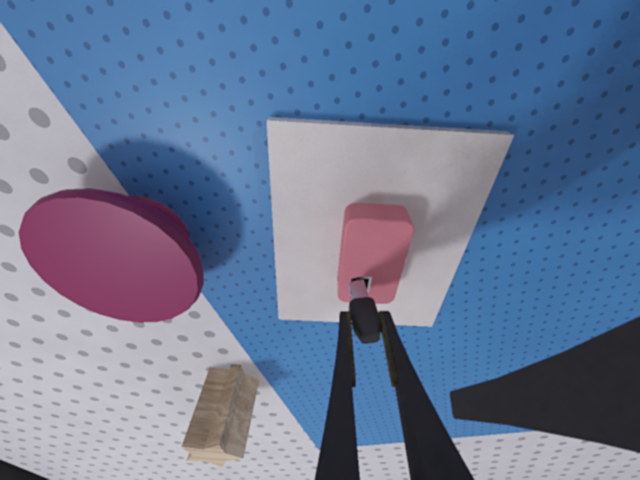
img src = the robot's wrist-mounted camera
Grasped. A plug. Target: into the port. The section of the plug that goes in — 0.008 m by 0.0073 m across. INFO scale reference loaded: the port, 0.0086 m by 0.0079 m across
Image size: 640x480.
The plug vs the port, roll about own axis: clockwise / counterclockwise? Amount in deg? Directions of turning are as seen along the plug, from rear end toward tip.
Counterclockwise, 4°
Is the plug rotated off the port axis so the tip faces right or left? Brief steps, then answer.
Tip at [355, 286]
30 mm back along its center line: [370, 338]
If it were straight, that would be at [361, 338]
The difference has a component of 9.3 px right
At about 2.42 px/mm, that's 9.3 / 2.42 = 3.8 mm
Its rear end leans asin(3.8 / 30) = 7° that way, so its tip points left
=> Left
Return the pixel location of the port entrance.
[360, 284]
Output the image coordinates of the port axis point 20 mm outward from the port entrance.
[364, 316]
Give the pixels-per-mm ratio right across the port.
2.0
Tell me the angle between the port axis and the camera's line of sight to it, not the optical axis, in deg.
45°
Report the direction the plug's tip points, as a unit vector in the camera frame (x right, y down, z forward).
[-0.11, -0.59, 0.80]
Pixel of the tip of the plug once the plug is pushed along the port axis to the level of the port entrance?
[355, 283]
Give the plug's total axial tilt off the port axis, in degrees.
8°
